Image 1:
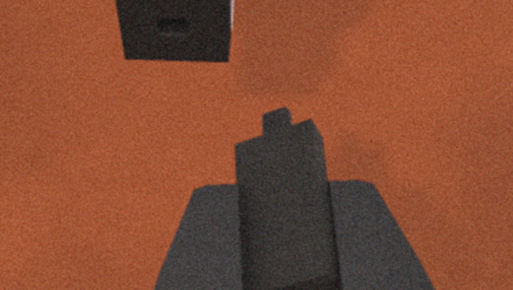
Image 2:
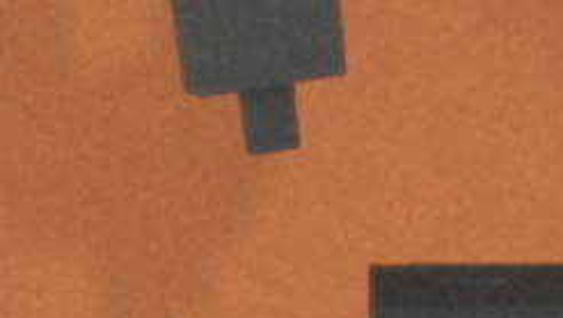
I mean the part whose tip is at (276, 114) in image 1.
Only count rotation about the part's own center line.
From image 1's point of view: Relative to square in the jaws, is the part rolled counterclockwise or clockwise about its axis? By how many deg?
25 degrees counterclockwise
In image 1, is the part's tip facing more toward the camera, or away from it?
away
